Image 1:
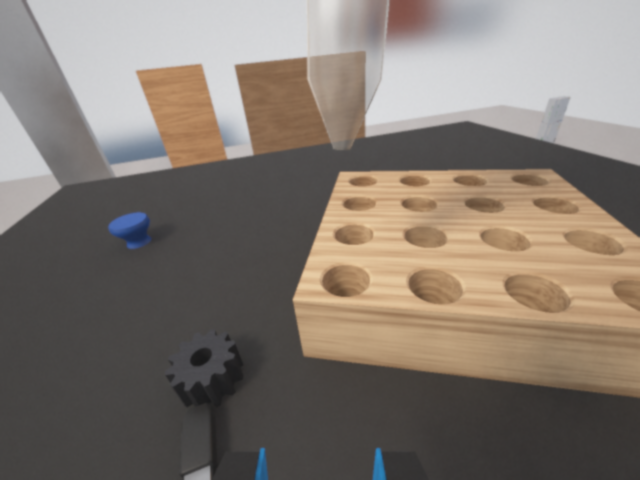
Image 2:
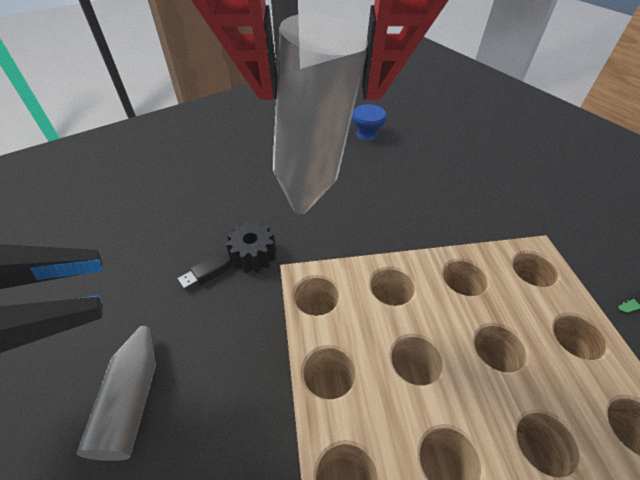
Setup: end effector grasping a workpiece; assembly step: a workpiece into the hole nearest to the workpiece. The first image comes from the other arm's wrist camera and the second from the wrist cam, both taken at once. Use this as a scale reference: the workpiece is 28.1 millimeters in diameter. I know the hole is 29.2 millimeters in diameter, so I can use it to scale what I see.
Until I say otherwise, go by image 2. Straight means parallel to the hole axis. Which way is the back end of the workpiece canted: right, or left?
It's canted right.
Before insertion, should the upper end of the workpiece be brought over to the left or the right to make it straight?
left
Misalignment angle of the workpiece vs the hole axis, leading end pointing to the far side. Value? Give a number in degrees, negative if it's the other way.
3
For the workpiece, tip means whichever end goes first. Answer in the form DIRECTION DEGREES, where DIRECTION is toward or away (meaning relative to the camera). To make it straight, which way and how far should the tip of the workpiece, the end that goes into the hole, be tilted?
toward 3
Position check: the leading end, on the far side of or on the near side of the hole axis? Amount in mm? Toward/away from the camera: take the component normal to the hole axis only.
near side, 3.0 mm
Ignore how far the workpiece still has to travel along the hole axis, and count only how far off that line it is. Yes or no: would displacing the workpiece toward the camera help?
No
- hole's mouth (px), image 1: (345, 278)
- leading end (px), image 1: (341, 148)
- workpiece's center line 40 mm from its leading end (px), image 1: (346, 32)
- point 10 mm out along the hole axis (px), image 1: (345, 265)
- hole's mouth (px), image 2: (316, 294)
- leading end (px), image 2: (300, 208)
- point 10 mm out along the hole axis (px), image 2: (316, 286)
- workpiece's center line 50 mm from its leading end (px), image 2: (313, 117)
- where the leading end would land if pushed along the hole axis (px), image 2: (303, 299)
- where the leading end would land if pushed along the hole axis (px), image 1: (347, 287)
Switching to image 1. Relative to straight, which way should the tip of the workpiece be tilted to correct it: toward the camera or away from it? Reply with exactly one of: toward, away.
away
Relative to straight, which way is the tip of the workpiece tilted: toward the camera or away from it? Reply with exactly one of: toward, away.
toward
